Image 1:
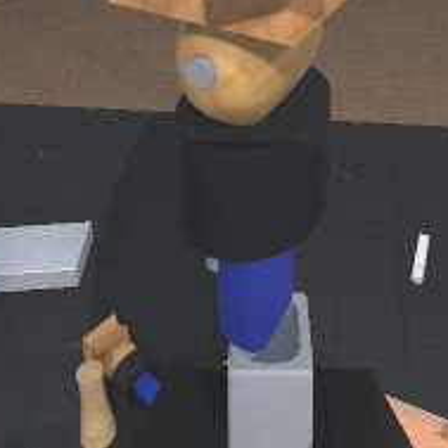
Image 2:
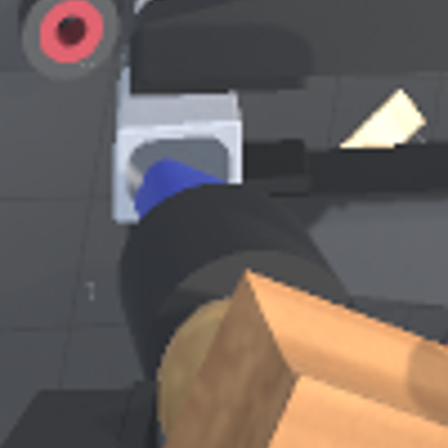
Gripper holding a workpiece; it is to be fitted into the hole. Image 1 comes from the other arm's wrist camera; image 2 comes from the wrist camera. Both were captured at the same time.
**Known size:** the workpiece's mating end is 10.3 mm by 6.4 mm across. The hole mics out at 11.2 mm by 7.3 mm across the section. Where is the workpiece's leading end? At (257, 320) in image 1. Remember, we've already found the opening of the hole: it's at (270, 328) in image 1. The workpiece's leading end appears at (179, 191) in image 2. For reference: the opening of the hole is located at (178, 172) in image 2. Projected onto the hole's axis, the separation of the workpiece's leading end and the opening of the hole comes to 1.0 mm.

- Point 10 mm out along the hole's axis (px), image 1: (270, 250)
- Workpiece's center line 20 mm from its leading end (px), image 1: (256, 183)
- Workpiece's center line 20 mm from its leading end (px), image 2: (225, 286)
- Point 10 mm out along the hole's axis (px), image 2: (180, 216)
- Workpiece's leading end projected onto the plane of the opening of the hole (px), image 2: (179, 187)
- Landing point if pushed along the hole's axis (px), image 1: (257, 328)
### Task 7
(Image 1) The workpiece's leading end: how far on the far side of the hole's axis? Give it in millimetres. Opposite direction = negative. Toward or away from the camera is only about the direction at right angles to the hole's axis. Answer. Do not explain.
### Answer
0.0
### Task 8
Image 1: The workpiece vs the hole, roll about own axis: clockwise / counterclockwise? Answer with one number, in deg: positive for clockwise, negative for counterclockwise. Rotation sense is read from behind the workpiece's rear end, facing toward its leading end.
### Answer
28
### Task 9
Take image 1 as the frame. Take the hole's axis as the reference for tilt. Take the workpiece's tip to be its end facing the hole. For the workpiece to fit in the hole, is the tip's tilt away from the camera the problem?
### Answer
Yes
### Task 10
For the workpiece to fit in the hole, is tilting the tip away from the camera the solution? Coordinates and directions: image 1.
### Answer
No
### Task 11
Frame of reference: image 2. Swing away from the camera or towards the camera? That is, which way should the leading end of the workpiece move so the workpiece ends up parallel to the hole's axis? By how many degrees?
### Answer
1° away
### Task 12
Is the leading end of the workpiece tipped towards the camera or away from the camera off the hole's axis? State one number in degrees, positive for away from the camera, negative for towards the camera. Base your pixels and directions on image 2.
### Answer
-1
